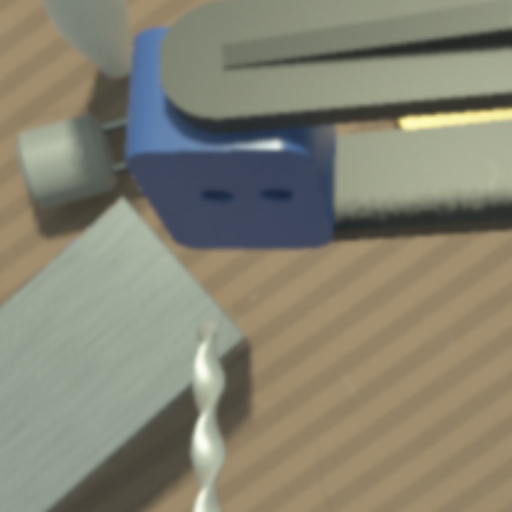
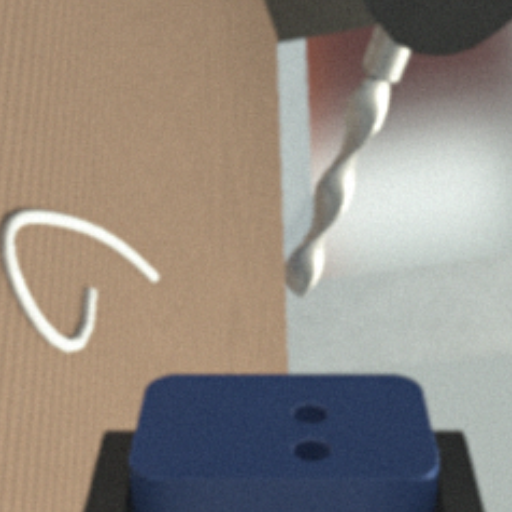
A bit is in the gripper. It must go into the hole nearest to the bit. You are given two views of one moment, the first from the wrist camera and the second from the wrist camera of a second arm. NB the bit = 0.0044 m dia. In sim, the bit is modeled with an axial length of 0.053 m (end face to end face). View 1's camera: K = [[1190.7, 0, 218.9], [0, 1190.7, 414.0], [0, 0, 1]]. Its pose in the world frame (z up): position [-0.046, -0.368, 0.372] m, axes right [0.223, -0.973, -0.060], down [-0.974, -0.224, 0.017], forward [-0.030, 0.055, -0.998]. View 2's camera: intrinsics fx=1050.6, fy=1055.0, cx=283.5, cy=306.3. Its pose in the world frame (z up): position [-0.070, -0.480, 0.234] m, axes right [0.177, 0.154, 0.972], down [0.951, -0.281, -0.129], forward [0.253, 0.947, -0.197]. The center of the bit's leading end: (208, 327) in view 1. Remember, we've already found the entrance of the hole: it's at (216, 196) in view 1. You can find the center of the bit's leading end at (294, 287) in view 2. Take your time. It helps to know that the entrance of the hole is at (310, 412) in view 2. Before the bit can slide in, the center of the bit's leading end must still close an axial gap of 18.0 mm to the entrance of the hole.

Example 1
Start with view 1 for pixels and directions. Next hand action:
Swing the bit's rear end 3° left and 19° away from the camera, pivoting on its leading end. Shift the bit 2.2 mm toward the camera. Then guide it straight in.
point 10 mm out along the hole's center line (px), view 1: (213, 266)
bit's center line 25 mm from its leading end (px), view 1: (208, 491)
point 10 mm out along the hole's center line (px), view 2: (310, 345)
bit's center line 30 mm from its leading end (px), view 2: (382, 67)
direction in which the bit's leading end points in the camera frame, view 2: [-0.31, 0.79, 0.52]
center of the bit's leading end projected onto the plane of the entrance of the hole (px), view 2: (294, 409)
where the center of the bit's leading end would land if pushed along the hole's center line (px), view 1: (215, 202)
